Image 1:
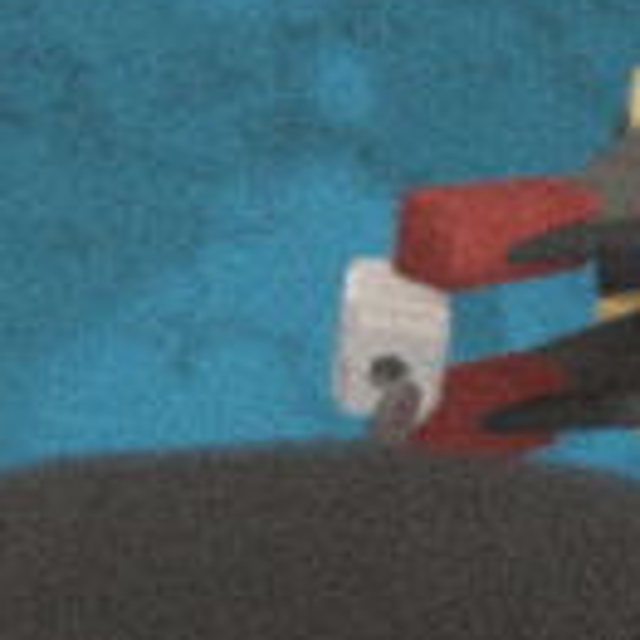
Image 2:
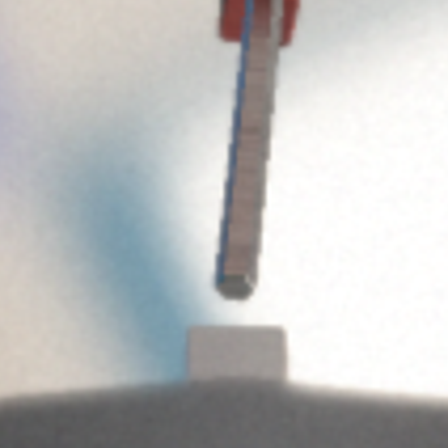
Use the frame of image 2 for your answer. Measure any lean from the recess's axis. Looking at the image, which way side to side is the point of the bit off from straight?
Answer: Left

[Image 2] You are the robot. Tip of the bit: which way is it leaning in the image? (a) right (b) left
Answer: b

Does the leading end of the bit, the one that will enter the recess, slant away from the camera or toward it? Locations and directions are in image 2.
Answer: toward

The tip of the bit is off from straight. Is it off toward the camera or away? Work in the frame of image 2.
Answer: toward

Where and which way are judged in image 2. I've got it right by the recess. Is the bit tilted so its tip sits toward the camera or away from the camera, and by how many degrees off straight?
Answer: Tip toward the camera, 5°

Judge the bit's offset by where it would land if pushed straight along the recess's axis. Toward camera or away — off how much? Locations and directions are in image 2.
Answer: 1.7 mm toward the camera.

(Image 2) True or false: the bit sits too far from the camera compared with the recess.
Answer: False

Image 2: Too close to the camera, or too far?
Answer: Too close.
